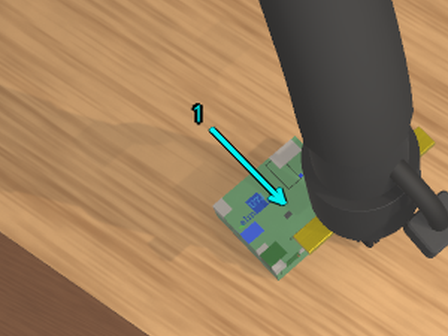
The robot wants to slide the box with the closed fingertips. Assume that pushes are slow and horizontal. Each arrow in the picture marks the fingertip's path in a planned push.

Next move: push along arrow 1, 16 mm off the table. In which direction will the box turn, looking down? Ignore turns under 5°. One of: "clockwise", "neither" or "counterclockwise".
neither
